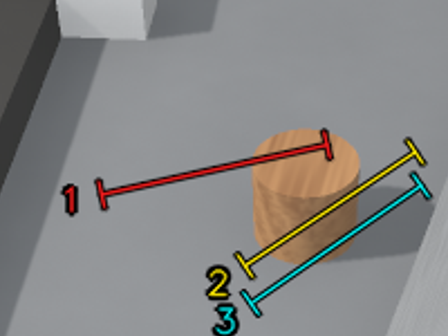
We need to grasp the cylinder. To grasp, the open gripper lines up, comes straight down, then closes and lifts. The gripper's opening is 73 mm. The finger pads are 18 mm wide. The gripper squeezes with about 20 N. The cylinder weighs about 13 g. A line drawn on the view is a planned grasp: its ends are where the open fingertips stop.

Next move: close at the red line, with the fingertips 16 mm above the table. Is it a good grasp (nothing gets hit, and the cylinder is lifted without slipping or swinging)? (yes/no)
no
